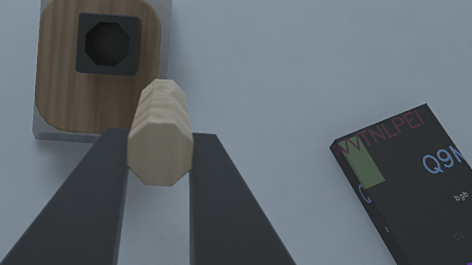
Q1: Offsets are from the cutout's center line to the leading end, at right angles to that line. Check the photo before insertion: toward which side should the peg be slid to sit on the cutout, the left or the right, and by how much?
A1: The left, 16.0 mm
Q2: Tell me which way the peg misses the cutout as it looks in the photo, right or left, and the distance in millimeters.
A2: Right, 16.0 millimeters
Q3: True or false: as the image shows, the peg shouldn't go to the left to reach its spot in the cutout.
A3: False
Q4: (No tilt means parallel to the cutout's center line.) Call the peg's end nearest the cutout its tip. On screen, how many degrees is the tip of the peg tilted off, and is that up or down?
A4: 4°, up
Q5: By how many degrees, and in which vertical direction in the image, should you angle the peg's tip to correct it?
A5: 4° down
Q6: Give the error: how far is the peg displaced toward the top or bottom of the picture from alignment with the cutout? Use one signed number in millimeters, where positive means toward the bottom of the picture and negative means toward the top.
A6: +16.0 mm
